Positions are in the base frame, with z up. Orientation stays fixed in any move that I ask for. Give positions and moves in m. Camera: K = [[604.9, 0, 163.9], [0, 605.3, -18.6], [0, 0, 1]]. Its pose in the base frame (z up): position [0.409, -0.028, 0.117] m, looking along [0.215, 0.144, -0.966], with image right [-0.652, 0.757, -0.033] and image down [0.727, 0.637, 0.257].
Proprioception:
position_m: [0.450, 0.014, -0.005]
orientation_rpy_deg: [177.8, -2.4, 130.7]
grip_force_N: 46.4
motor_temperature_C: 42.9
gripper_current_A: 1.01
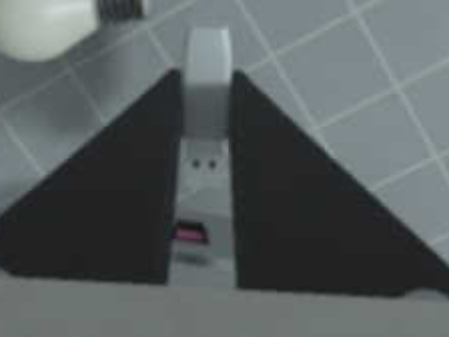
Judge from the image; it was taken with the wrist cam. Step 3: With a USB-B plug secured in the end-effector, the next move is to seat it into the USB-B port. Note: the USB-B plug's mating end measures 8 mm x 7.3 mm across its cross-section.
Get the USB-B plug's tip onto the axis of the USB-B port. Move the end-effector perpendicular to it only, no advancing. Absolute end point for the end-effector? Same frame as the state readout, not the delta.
[0.450, 0.014, -0.012]
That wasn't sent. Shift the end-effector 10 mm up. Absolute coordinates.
[0.450, 0.014, 0.005]
